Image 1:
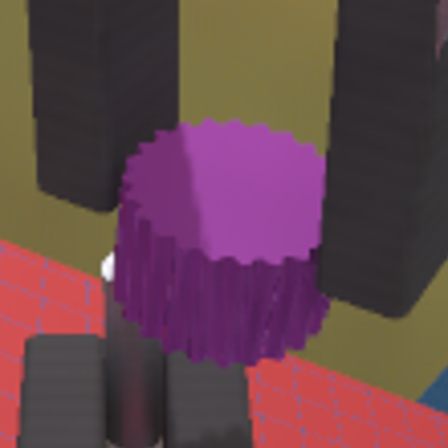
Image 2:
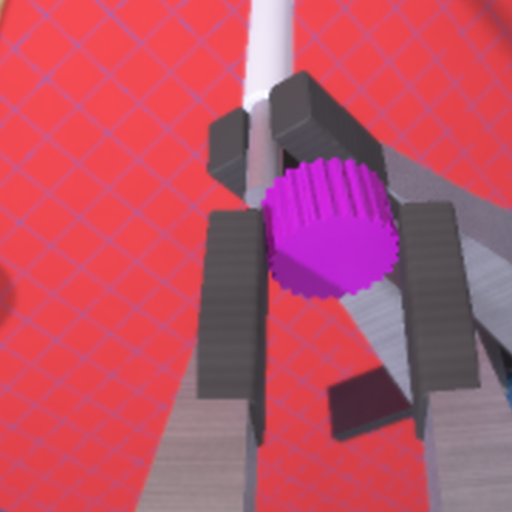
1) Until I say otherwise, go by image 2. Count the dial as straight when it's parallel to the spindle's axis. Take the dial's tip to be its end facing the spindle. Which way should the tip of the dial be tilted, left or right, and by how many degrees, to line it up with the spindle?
Right, 7.7 degrees

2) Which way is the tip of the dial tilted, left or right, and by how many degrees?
Left, 7.7 degrees

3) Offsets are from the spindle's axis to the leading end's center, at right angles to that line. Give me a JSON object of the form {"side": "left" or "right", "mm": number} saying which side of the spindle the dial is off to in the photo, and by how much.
{"side": "right", "mm": 10.9}

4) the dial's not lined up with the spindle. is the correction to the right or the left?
to the left

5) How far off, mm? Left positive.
-10.9 mm
